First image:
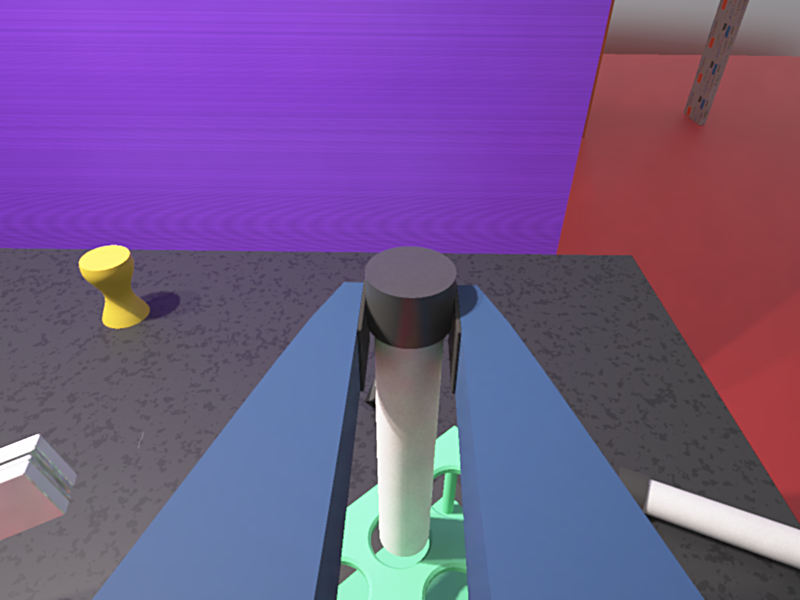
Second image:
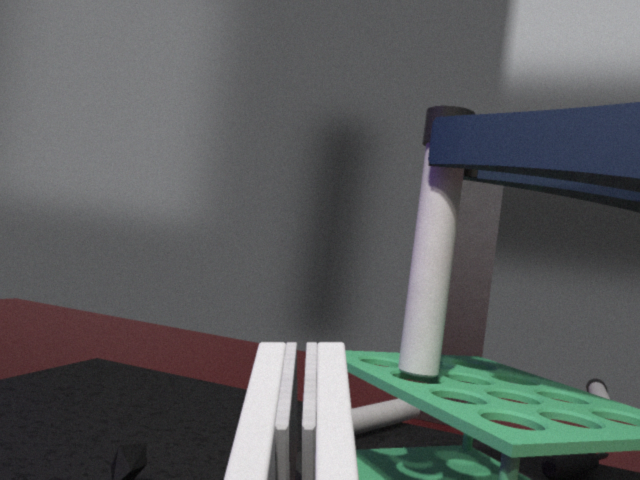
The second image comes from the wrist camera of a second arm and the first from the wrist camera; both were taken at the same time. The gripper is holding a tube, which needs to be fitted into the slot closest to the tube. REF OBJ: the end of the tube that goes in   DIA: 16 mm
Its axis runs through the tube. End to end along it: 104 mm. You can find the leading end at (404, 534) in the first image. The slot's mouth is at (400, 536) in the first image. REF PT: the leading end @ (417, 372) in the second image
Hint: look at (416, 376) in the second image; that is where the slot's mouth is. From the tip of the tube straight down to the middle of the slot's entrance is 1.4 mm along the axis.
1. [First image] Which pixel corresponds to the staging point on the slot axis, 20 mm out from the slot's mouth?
(400, 502)
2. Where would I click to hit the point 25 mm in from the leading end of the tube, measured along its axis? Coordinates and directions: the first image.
(405, 490)
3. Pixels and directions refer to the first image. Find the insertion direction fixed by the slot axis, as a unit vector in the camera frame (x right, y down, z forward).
[-0.01, 0.80, 0.61]
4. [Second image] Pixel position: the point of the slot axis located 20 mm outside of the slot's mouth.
(423, 326)
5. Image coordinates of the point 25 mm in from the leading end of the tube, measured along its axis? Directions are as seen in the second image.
(425, 310)
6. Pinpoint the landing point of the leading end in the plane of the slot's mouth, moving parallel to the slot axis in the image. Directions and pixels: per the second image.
(417, 376)
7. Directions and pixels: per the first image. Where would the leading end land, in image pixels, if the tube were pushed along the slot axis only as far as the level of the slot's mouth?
(404, 536)
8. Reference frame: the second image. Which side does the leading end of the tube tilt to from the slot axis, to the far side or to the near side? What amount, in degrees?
0°
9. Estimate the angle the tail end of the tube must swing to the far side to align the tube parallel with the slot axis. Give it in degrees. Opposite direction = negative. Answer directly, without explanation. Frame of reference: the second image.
0
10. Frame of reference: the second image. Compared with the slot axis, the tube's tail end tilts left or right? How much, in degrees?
0°
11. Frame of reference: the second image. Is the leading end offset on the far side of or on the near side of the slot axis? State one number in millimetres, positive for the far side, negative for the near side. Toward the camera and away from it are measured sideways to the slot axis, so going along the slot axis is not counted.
1.4
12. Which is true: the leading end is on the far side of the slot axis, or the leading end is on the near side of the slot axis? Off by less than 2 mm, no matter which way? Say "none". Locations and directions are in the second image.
none
